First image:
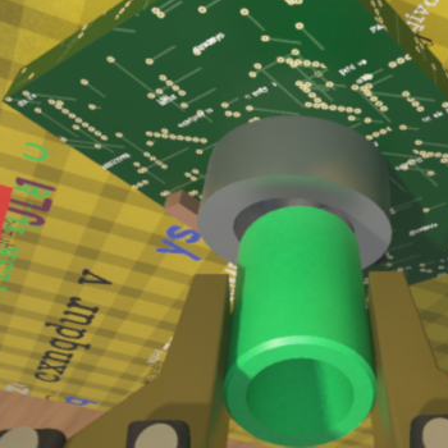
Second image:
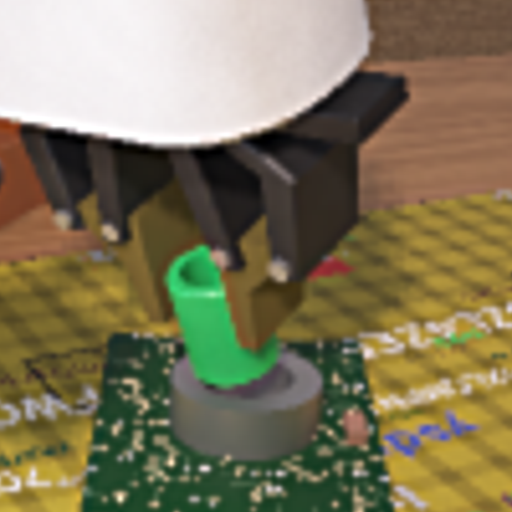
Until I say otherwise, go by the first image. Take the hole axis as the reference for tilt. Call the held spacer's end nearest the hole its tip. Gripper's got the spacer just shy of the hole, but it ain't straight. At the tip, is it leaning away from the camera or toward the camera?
Away
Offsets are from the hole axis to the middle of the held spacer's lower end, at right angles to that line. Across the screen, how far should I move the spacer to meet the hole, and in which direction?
1 mm to the left
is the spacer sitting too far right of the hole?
yes
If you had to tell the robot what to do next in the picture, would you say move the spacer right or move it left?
I'd say move it left.
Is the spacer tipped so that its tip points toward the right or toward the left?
Its tip points toward the left.
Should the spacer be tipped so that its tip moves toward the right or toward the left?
Its tip should move toward the right.
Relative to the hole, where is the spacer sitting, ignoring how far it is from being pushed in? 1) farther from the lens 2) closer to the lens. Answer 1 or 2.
2
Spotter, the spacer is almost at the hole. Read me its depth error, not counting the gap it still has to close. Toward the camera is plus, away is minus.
+3 mm
